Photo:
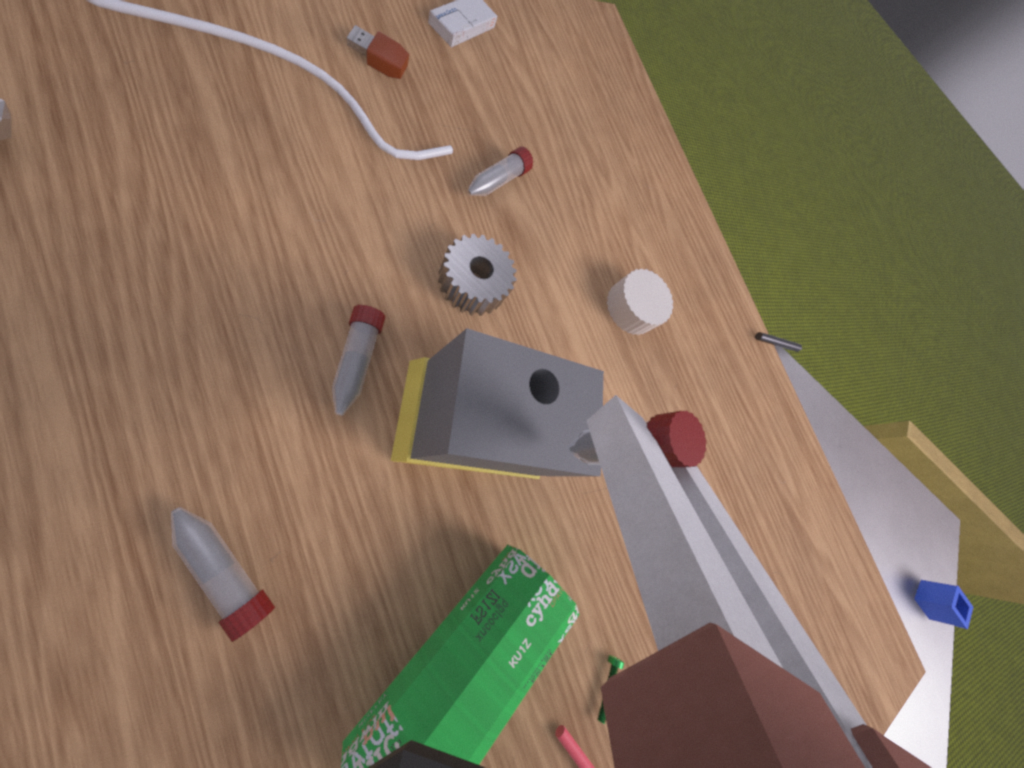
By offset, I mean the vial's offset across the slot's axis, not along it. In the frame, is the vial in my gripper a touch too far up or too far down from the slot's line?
down
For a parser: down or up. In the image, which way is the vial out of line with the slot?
down
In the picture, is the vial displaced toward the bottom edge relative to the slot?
Yes
